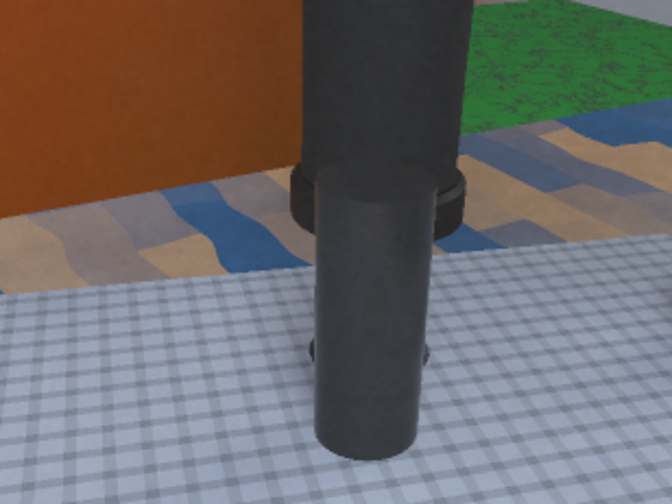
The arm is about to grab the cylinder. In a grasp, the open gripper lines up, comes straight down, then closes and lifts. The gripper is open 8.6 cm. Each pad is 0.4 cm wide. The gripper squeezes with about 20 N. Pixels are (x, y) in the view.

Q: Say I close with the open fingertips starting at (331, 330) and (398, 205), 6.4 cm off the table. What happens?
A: It's held firmly, and lifts cleanly.
